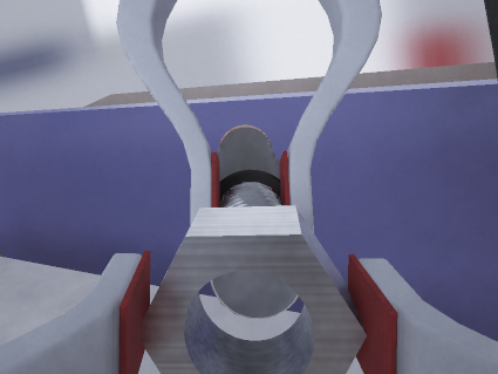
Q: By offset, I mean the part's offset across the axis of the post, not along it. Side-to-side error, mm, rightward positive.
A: -1.3 mm
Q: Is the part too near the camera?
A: No
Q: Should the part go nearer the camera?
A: Yes
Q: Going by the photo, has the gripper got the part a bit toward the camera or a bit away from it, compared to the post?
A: A bit away from the camera, 1.4 mm.
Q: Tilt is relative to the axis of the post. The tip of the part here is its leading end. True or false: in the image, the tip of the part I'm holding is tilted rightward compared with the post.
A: True
